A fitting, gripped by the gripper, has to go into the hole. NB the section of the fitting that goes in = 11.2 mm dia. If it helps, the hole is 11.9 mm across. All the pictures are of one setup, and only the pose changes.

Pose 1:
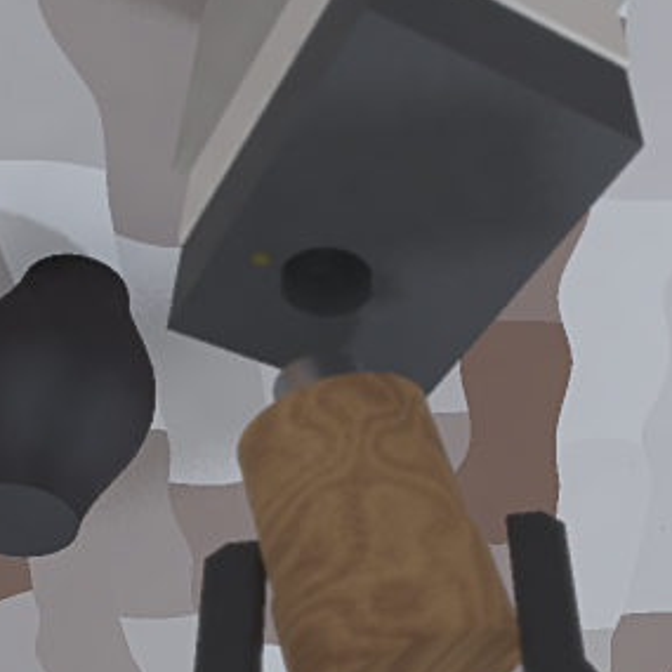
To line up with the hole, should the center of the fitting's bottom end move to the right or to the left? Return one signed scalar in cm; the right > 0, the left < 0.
0.06
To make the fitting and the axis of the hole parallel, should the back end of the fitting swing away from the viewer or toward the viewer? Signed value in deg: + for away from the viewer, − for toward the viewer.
-7
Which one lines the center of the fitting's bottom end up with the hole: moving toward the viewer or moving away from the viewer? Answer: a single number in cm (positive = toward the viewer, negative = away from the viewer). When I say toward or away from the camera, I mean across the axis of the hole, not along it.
0.68
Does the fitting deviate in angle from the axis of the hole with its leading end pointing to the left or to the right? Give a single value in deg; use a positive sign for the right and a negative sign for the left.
-18
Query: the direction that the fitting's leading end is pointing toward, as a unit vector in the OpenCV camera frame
[-0.33, -0.75, 0.57]
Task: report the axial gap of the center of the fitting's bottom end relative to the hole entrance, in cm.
0.97 cm

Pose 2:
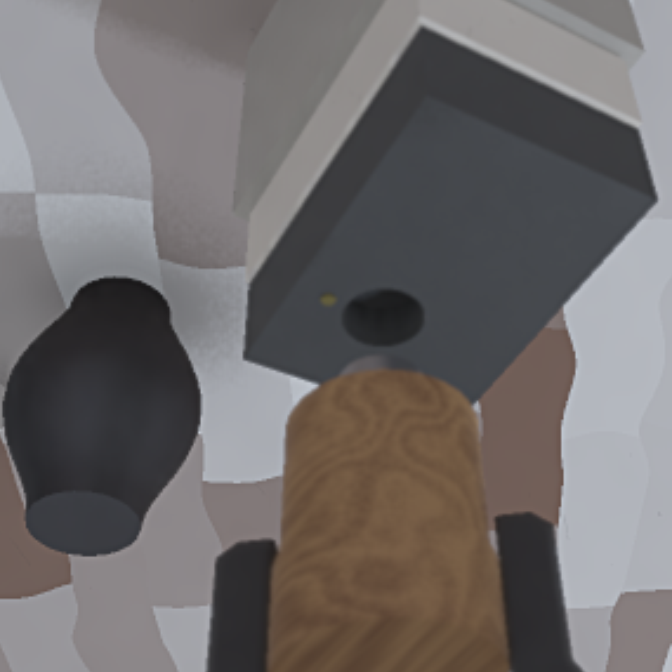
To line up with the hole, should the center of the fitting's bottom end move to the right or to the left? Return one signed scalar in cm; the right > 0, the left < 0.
0.06
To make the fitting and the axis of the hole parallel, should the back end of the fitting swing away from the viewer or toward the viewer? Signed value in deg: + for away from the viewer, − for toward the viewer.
0
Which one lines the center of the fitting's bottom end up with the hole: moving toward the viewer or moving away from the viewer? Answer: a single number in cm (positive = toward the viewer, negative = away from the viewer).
-1.11
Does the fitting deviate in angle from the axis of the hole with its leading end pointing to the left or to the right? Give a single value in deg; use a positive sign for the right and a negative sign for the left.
0
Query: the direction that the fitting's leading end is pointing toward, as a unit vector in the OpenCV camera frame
[-0.07, -0.70, 0.71]
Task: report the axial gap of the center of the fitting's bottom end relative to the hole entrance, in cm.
2.19 cm

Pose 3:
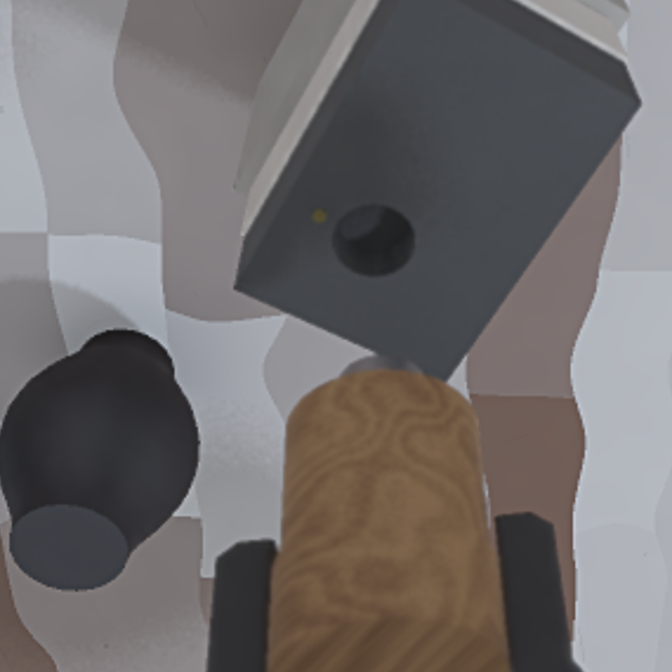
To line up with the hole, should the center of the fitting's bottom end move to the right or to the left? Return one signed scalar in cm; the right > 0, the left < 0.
-0.13
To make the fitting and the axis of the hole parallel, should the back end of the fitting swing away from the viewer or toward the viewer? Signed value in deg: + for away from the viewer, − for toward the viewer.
-13
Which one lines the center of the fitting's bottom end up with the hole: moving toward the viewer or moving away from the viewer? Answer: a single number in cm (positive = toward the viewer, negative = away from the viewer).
0.31
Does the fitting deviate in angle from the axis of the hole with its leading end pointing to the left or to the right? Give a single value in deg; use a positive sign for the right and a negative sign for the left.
-2
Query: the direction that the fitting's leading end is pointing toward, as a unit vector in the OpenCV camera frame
[-0.07, -0.70, 0.71]
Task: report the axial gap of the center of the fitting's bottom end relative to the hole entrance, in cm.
3.02 cm

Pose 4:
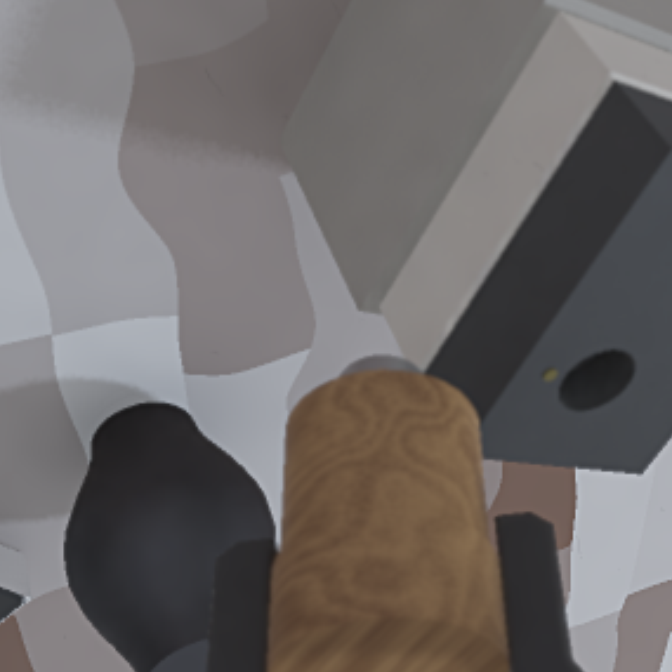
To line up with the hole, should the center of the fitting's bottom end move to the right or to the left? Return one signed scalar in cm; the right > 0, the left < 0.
2.49
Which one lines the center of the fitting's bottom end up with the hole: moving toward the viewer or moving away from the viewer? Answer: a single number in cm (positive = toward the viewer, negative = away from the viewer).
-2.38
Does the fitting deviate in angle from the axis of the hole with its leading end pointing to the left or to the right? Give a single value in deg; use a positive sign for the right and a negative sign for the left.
17
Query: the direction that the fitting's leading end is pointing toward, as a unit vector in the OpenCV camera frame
[-0.07, -0.70, 0.71]
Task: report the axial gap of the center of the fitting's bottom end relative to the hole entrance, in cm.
0.17 cm

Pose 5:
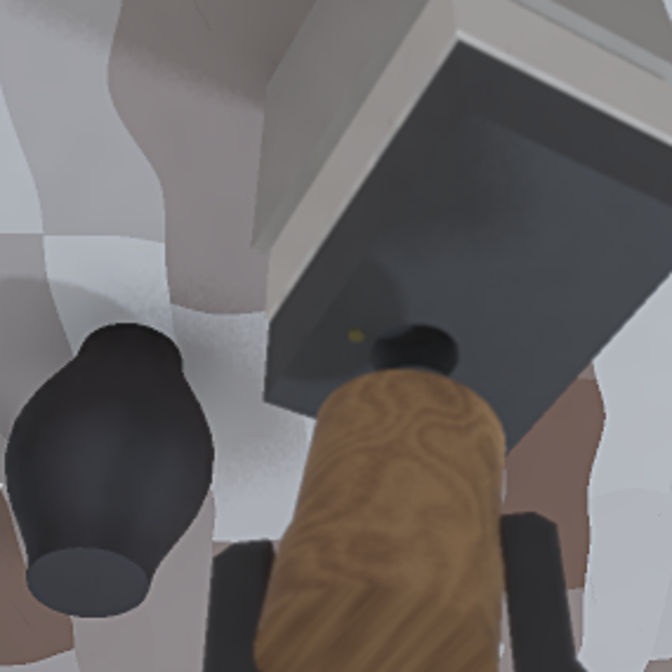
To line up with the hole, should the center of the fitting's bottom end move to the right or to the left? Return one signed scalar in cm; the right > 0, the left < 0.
0.01
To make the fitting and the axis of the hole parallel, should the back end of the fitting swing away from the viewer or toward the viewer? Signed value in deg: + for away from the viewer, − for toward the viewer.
5
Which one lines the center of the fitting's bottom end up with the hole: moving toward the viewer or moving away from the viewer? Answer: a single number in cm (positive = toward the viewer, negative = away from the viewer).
-0.23
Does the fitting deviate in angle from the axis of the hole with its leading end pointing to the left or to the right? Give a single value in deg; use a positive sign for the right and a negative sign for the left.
8
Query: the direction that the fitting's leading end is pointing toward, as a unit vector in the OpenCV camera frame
[0.07, -0.60, 0.80]
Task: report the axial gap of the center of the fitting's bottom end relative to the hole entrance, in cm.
0.98 cm

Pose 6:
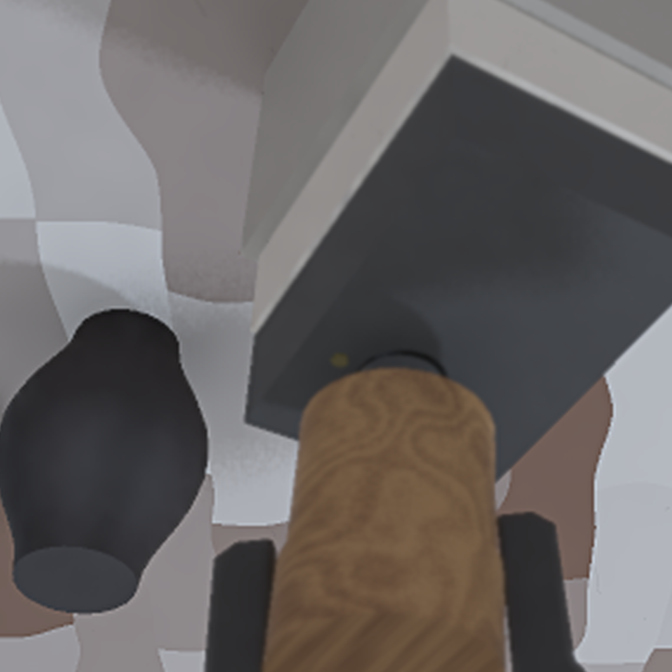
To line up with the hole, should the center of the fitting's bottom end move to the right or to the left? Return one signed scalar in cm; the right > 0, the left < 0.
0.02
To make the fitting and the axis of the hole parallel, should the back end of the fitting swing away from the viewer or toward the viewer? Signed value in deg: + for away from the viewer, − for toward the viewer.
0
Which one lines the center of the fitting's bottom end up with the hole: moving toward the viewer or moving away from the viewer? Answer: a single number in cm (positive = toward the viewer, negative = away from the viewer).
-0.20
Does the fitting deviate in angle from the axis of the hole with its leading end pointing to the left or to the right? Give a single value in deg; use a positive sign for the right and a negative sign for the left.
2
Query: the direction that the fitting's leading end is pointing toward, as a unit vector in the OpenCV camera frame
[0.00, -0.68, 0.73]
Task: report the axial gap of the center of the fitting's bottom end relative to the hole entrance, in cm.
0.22 cm

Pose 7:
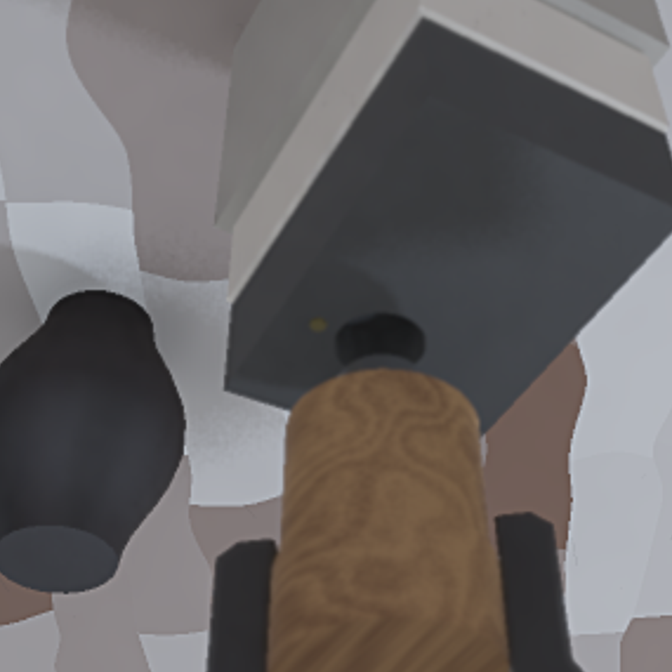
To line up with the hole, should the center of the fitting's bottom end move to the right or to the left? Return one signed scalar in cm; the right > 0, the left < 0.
0.00
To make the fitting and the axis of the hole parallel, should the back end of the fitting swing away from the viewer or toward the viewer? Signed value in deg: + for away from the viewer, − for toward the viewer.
0
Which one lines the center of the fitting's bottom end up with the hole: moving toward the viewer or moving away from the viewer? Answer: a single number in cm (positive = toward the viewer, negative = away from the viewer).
0.00
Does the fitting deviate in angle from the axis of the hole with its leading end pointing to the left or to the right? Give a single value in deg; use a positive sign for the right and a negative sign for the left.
0
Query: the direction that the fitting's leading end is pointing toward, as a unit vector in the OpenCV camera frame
[-0.07, -0.70, 0.71]
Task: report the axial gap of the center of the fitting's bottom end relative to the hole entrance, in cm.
0.65 cm

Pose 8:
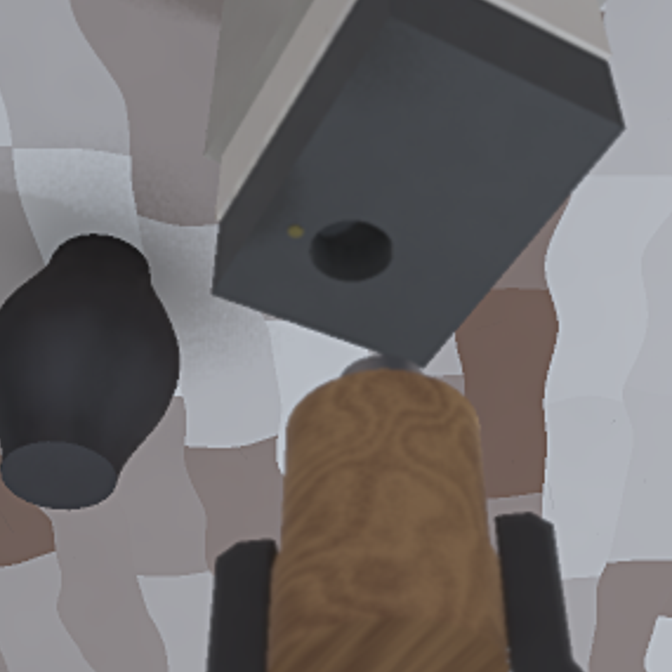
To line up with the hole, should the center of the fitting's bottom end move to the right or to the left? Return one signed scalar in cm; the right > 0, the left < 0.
-0.37
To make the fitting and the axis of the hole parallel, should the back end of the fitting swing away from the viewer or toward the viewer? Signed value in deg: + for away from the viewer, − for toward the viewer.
0
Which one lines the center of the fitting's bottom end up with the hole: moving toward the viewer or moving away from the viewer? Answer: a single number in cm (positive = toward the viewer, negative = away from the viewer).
-0.39
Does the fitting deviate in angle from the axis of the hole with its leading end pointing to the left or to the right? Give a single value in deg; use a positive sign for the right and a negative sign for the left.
0
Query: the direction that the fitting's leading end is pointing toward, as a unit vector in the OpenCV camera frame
[-0.07, -0.70, 0.71]
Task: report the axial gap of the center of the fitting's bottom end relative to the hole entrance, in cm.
2.82 cm
